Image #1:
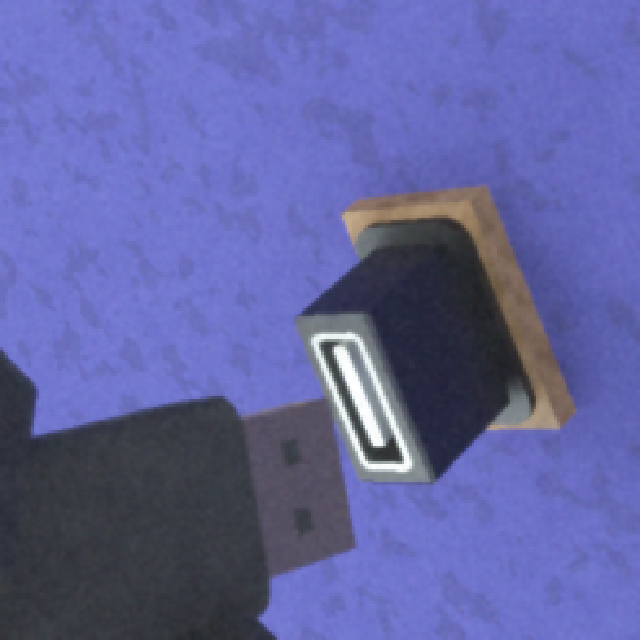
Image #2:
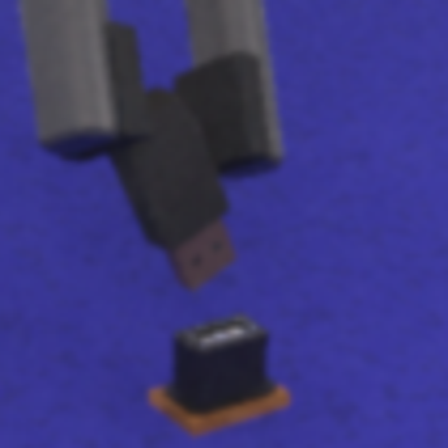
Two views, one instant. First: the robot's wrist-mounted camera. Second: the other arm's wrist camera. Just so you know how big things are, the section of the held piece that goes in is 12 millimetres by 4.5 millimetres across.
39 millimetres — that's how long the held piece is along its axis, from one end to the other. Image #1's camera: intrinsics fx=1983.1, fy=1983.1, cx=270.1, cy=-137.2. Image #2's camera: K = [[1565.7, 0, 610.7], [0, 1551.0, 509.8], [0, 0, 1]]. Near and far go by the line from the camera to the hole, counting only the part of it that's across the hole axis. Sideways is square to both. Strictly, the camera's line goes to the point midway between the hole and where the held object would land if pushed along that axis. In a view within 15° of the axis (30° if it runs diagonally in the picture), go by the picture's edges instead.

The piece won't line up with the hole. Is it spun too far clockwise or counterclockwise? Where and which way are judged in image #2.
It's spun 5° too far counterclockwise.

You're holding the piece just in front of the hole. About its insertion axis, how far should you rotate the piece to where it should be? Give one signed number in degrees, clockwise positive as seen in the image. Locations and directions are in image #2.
+5°

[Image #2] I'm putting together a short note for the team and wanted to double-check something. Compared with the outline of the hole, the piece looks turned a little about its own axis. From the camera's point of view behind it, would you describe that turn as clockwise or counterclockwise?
Counterclockwise

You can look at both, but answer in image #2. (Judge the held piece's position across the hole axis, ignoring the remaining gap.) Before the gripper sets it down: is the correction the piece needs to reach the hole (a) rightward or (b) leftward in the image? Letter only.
a

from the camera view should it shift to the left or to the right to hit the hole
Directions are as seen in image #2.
to the right

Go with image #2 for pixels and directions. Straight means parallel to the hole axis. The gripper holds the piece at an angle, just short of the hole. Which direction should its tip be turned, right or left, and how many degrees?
Left, 18 degrees

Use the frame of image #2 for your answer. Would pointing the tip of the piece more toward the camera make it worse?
No

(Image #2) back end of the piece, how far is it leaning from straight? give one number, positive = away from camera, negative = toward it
-12°

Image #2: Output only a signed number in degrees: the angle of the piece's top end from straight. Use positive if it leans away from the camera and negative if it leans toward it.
-12

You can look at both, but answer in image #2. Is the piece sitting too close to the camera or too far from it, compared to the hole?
Too far

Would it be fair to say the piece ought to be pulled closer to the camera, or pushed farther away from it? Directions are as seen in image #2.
pulled

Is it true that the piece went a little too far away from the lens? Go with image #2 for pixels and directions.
Yes
